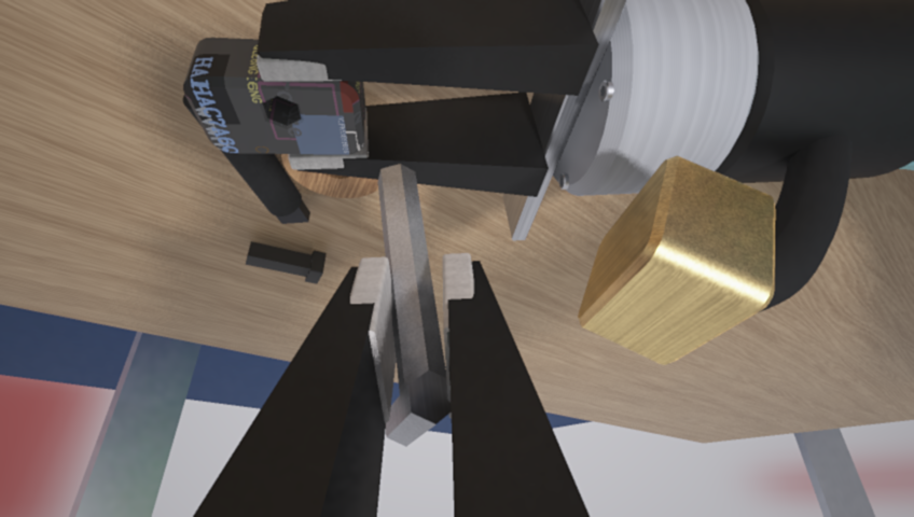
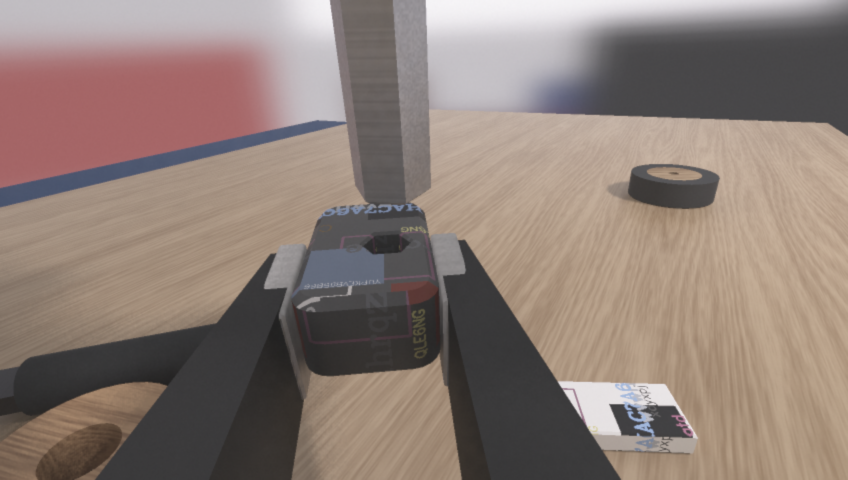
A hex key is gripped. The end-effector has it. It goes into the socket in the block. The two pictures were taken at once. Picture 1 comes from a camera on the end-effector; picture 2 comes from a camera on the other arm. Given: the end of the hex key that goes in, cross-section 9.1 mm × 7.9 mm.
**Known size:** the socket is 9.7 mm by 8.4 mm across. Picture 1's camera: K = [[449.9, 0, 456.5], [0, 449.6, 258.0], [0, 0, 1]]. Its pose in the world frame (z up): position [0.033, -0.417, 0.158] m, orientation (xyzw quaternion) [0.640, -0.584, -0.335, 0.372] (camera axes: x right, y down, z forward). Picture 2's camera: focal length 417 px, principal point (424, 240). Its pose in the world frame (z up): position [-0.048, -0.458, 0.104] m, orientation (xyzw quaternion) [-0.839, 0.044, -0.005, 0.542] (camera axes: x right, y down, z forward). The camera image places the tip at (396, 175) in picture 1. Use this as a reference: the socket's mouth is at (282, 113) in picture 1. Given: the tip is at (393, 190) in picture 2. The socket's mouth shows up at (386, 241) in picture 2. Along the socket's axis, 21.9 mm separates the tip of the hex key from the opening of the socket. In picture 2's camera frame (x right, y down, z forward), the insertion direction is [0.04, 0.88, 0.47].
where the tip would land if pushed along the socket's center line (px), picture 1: (396, 108)
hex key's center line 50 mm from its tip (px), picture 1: (424, 393)

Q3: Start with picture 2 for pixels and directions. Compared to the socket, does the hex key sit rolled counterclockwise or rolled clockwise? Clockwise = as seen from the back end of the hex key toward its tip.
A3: clockwise

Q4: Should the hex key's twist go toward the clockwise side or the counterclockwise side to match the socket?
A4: counterclockwise

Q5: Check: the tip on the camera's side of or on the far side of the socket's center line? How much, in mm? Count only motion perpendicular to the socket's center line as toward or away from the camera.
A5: camera's side, 28.6 mm

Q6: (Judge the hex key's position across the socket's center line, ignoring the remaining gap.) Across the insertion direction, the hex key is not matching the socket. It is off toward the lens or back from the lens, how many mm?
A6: Toward the lens, 28.6 mm.
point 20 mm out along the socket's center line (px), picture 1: (271, 174)
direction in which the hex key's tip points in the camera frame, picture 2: [0.03, 0.83, 0.55]
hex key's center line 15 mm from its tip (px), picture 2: (381, 53)
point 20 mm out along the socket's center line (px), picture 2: (377, 144)

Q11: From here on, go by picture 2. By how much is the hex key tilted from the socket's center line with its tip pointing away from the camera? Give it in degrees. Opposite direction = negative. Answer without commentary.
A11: 6

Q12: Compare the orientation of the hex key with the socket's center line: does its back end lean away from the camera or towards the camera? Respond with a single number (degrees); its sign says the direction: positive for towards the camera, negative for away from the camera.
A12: 6
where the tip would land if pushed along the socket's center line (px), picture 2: (404, 334)

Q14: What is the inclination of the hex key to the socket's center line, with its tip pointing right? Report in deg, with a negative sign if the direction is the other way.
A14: 0

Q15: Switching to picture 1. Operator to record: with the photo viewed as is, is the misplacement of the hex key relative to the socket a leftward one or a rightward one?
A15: Rightward
